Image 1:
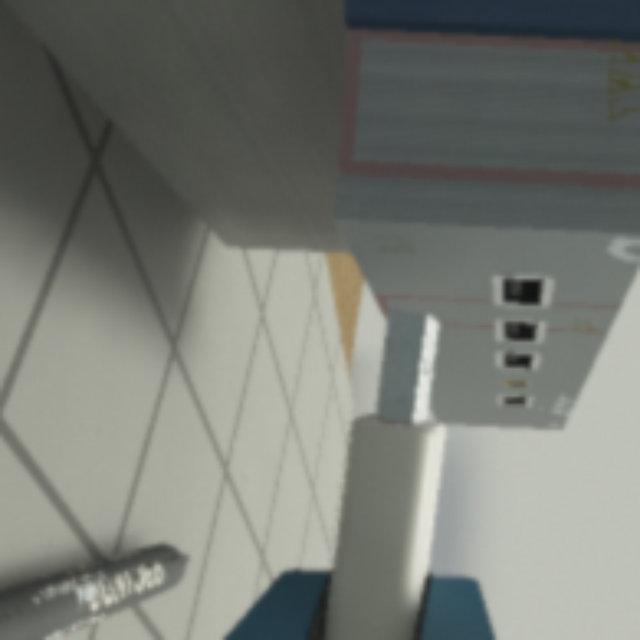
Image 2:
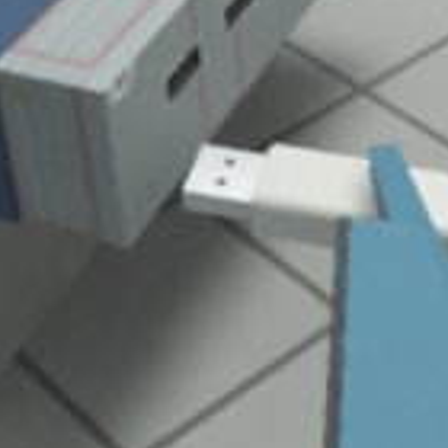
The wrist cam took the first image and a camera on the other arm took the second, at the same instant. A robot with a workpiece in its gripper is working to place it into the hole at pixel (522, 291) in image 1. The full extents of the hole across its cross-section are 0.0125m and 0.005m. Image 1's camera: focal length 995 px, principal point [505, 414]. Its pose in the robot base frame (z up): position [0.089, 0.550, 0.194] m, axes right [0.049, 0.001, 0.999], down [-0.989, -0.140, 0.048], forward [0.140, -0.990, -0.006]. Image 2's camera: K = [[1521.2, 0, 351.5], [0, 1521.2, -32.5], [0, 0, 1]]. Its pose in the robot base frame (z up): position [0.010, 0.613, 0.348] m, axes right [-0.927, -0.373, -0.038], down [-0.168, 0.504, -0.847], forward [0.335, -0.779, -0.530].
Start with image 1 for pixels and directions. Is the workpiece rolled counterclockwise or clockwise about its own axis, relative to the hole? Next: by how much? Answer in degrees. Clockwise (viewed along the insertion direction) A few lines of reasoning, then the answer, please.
Across its tip, its midline runs from [394, 312] to [434, 318]
Matched to the hole, that would run from [394, 312] to [434, 318]
So it's rolled about 0°
So: 0°

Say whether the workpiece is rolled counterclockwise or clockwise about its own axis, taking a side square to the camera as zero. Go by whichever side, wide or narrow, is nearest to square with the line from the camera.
counterclockwise

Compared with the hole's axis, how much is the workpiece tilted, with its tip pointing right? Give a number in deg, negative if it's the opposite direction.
4

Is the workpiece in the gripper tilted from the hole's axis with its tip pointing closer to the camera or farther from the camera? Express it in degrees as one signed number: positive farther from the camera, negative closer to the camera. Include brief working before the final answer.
If it were straight, the workpiece would be seen about 77° from end-on
It's seen about 87° from end-on
Its tail end leans 87 - 77 = 10° farther from the camera, so its tip points closer to the camera
So: -10

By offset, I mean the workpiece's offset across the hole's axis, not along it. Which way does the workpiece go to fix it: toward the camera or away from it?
Away from the camera, 11.0 mm.

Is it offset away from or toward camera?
Toward
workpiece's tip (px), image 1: [414, 315]
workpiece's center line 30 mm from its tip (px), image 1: [380, 577]
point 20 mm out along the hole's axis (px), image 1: [515, 450]
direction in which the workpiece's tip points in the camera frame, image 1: [0.13, -0.99, -0.04]
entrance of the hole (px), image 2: [183, 72]
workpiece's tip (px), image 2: [193, 176]
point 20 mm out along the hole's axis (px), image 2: [289, 95]
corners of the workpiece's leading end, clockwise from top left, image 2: [203, 144], [203, 164], [182, 209], [182, 189]
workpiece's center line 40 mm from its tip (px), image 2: [425, 217]
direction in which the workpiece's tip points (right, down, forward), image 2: [-0.98, -0.15, 0.15]
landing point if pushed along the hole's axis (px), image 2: [159, 168]
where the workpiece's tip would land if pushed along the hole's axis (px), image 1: [418, 260]

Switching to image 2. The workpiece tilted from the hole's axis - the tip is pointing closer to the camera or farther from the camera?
closer

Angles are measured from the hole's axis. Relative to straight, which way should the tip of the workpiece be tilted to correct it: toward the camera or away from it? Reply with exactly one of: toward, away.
away
